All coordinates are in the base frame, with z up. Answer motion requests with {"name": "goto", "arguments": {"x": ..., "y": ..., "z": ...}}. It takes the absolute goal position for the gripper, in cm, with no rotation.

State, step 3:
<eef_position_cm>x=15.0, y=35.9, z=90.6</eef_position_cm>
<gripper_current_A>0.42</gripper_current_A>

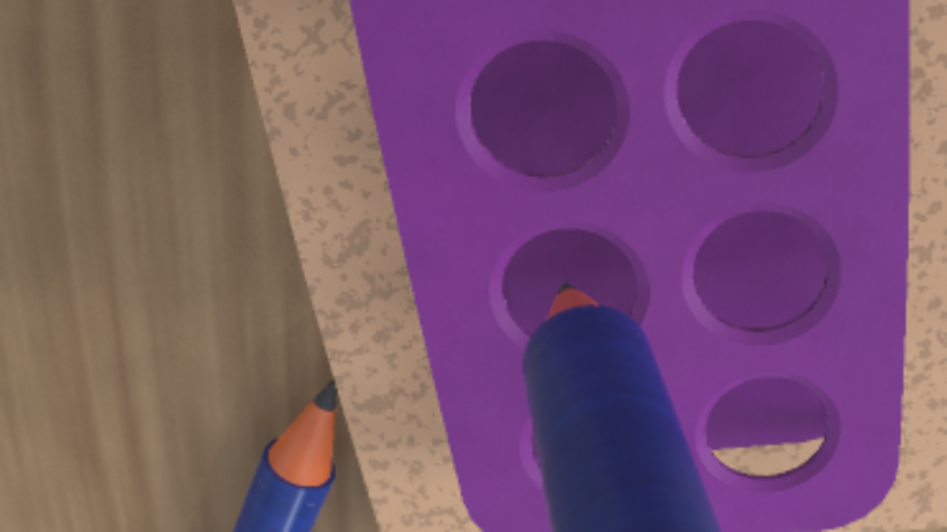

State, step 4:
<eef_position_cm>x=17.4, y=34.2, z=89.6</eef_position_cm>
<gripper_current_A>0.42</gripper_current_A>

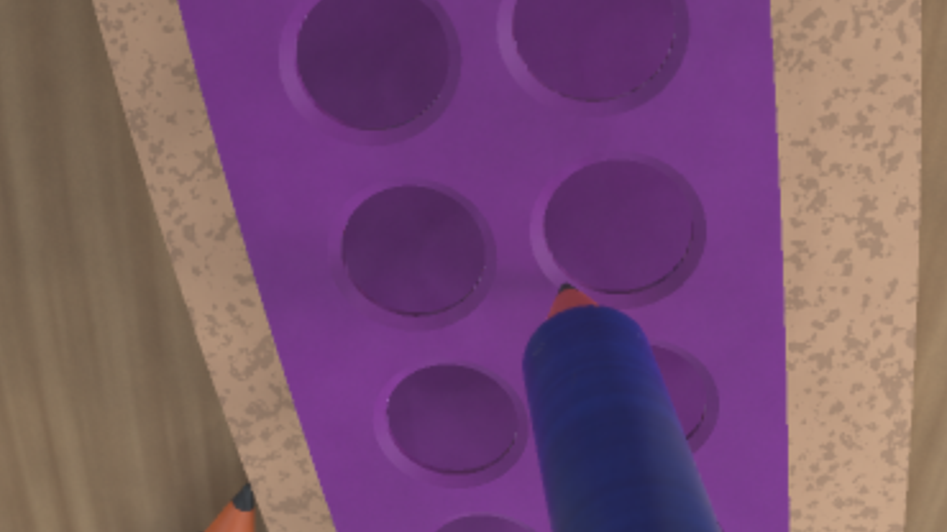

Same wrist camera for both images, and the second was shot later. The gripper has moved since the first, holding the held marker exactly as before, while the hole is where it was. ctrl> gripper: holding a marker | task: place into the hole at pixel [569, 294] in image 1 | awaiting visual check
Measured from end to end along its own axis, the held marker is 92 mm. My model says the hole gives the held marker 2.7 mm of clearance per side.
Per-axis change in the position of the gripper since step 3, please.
x=2.4, y=-1.7, z=-1.0
